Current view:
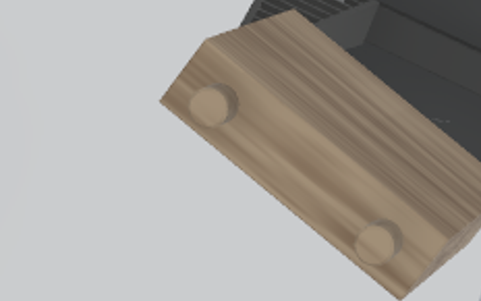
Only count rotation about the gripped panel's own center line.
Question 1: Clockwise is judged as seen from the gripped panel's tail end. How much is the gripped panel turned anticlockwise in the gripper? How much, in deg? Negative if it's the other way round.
15

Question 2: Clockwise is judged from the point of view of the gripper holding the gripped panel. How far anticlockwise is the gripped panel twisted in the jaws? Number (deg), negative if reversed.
15

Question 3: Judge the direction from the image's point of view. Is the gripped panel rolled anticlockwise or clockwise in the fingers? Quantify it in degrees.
clockwise, 15 degrees

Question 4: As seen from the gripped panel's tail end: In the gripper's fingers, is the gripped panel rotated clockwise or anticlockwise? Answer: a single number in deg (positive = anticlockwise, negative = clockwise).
15
